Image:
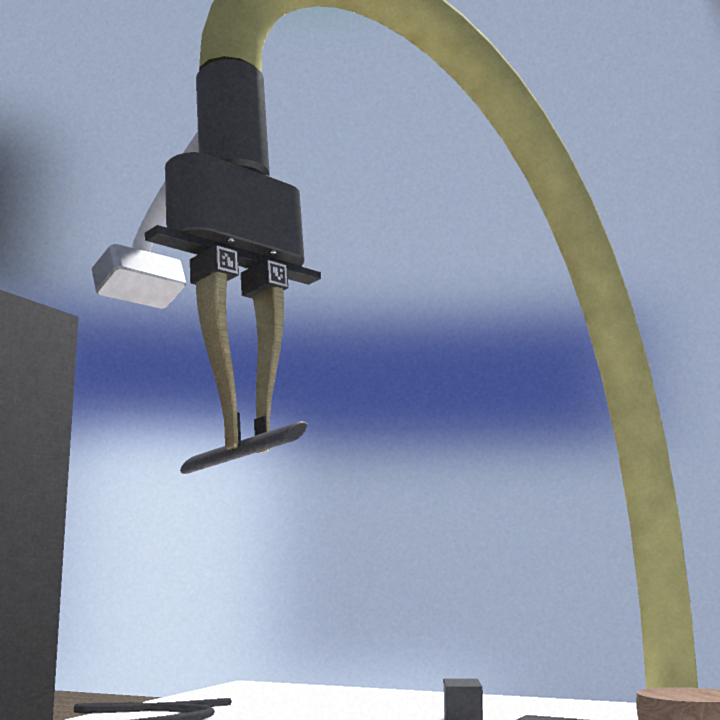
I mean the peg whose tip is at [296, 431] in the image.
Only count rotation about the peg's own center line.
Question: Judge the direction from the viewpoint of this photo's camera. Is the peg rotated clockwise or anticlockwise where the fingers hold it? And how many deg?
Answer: 31° anticlockwise
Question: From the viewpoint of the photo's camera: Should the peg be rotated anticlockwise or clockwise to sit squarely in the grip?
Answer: Clockwise
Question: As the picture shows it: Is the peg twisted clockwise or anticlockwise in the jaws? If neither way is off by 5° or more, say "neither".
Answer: Anticlockwise
